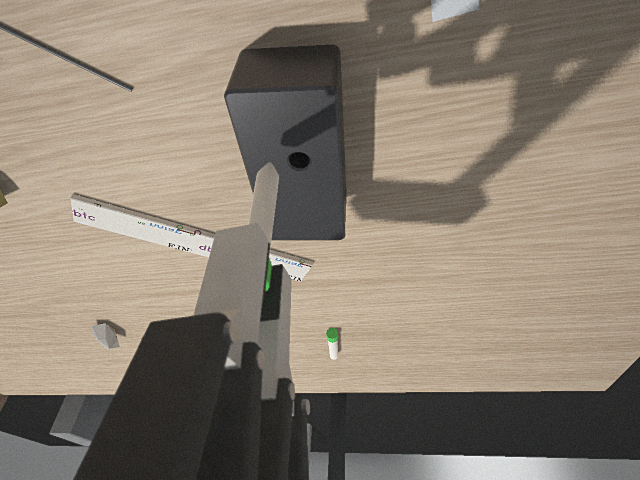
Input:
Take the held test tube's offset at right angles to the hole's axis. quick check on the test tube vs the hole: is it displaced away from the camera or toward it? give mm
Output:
toward the camera, 4.3 mm
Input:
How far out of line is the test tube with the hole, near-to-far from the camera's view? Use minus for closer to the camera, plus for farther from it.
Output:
-4.3 mm
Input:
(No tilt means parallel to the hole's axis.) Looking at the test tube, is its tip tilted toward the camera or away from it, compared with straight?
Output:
away
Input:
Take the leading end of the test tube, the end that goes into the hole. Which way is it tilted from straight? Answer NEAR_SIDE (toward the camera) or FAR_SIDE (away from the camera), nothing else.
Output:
FAR_SIDE
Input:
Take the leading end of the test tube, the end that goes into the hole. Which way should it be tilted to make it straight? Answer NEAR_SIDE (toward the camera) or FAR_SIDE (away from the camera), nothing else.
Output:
NEAR_SIDE
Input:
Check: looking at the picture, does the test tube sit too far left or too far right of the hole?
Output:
Too far left
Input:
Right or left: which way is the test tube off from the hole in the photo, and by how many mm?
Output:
Left, 12.2 mm
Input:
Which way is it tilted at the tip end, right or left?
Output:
left
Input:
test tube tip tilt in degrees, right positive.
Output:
-2
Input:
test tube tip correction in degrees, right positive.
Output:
2
